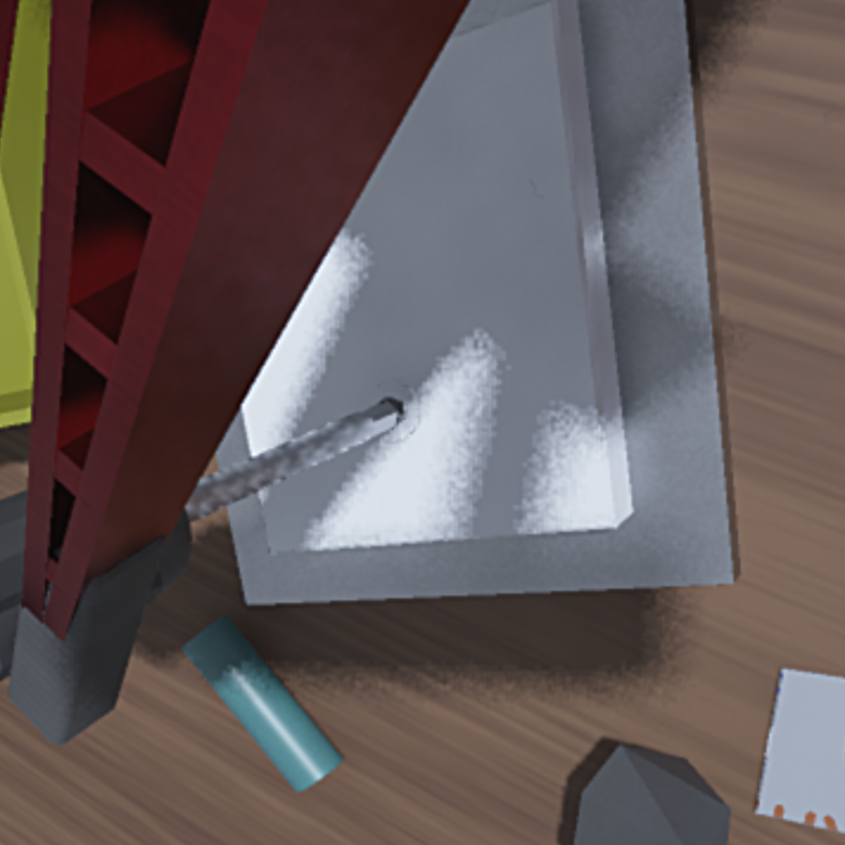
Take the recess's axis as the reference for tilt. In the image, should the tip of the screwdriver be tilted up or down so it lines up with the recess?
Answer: up
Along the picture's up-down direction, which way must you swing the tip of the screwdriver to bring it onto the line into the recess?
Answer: Upward
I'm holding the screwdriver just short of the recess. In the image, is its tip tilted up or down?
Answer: Down
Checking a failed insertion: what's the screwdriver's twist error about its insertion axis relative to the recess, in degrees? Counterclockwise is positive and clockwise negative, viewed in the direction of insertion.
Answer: -21°
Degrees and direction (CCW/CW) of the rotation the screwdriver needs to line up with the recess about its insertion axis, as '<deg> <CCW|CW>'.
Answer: 21 CCW
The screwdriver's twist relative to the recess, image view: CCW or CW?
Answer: CW
